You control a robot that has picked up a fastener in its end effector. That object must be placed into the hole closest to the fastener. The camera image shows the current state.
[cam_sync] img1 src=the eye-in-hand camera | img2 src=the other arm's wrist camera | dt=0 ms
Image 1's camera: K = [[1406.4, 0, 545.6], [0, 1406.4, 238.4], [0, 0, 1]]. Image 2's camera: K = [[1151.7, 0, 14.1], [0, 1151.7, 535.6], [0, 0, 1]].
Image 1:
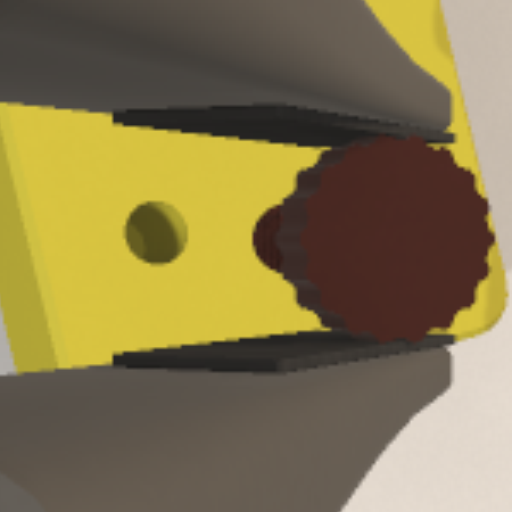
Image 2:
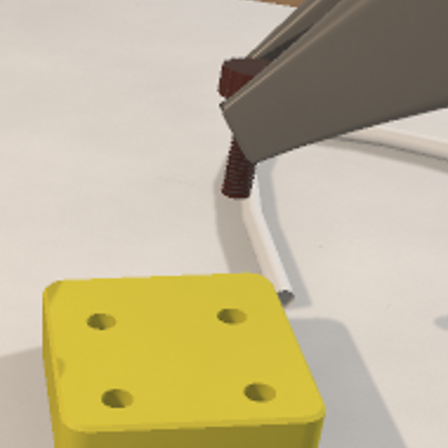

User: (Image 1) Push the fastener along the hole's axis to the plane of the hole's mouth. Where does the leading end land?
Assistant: (180, 269)

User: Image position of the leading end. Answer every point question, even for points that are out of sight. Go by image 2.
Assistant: (235, 194)

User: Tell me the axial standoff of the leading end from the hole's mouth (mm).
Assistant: 25

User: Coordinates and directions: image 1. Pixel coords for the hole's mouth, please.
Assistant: (156, 232)

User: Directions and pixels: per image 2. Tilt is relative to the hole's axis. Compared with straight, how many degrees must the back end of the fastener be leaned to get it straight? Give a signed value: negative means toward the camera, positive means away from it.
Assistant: -7°

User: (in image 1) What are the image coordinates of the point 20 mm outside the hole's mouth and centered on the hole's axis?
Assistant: (234, 203)

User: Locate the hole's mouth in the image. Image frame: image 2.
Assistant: (231, 316)

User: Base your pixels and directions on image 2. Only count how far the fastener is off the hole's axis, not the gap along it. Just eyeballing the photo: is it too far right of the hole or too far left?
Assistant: It's too far left.

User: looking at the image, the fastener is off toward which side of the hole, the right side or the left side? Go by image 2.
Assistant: the left side

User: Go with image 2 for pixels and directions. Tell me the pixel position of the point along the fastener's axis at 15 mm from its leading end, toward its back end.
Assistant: (251, 116)

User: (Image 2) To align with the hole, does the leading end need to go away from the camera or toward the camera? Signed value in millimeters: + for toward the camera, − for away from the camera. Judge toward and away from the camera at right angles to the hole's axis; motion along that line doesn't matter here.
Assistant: 4

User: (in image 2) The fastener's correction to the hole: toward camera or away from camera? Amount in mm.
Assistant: Toward camera, 4 mm.

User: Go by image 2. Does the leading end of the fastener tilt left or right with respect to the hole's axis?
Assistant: left

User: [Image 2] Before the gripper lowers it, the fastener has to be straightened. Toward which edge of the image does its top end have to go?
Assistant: Left

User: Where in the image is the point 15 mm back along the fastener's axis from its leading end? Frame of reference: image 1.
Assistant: (352, 238)

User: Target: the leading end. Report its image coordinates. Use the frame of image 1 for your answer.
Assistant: (285, 238)

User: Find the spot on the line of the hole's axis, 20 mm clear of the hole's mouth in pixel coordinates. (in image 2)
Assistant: (243, 228)

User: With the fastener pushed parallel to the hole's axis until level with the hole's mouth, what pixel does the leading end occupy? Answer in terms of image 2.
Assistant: (221, 306)
